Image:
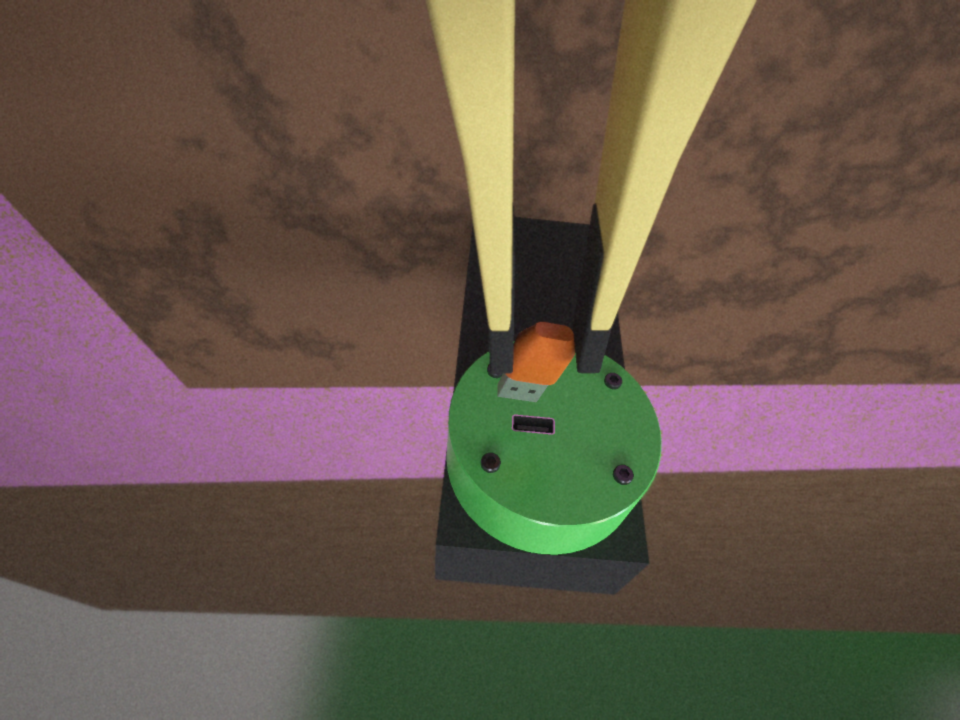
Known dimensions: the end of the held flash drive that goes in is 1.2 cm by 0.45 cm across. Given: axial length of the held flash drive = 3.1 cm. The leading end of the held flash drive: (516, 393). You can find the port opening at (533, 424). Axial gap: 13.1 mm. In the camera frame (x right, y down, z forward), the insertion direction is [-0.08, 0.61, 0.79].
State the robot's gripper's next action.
Swing the held flash drive's tail end 10.4° left, pivoting on its tip. Roll it 2.9° clockwise, as seen from its tail end. Move the held flash drive 7 mm right and 1 mm toward the camera. Then guide it straight in.

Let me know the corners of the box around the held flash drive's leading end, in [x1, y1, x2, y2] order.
[497, 383, 536, 402]

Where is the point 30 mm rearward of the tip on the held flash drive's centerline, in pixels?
(553, 334)

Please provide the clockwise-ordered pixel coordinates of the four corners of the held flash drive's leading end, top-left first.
(497, 383), (536, 389), (536, 402), (497, 397)

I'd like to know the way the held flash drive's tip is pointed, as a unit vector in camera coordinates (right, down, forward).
[-0.25, 0.55, 0.80]

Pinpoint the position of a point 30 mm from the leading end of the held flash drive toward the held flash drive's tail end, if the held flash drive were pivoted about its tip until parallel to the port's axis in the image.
(532, 327)

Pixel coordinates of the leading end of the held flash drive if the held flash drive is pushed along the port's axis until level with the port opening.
(511, 416)

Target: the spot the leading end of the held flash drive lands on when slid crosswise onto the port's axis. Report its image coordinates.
(540, 402)
